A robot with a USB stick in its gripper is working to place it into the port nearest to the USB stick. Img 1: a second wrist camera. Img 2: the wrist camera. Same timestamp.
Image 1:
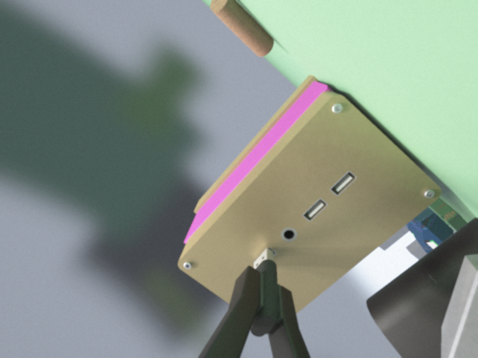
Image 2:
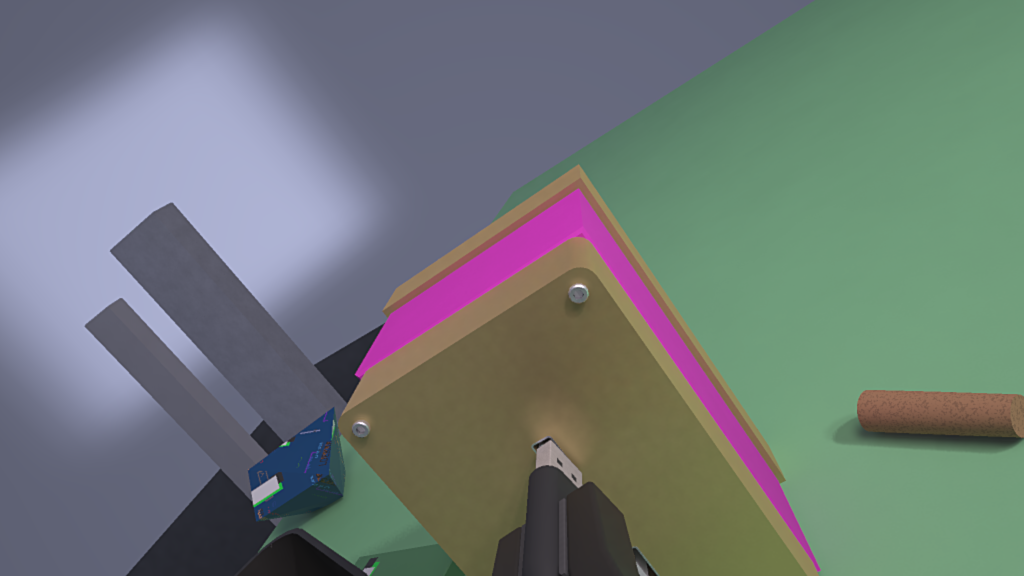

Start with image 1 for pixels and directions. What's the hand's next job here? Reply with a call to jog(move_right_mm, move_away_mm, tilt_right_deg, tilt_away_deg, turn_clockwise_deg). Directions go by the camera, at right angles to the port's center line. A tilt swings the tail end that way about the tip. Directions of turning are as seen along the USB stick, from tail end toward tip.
jog(0.7, 0.9, 0, 0, 5)
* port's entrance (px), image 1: x=264, y=257
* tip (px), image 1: x=263, y=257
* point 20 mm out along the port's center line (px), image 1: x=264, y=281
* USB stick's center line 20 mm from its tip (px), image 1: x=263, y=281
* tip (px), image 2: x=559, y=461
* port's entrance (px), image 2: x=555, y=459
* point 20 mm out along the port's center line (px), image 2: x=554, y=513
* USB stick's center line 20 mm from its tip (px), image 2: x=559, y=514
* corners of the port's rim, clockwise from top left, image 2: x=532, y=446, x=549, y=436, x=578, y=473, x=561, y=482
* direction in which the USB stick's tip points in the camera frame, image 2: [0.07, -0.35, 0.94]
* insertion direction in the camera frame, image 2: [0.07, -0.35, 0.93]
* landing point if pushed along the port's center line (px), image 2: x=559, y=458
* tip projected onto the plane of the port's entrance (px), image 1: x=263, y=255
